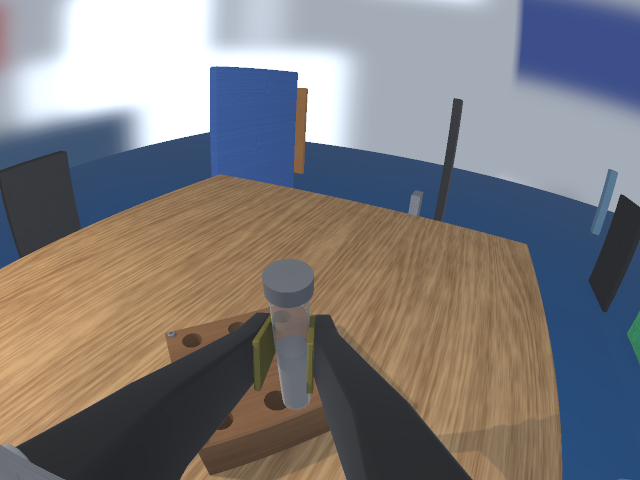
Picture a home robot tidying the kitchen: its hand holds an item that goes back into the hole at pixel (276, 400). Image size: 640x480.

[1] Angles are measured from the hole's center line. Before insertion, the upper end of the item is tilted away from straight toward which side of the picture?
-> Left
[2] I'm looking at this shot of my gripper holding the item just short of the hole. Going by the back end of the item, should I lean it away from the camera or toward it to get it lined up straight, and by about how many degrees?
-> Away from the camera, 8°
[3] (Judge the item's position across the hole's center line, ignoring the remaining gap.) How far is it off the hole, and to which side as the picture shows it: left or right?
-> 11.8 mm to the right
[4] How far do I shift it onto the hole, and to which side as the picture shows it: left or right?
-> 11.8 mm to the left
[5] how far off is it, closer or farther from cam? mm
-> closer, 21.1 mm
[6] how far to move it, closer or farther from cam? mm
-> farther, 21.1 mm
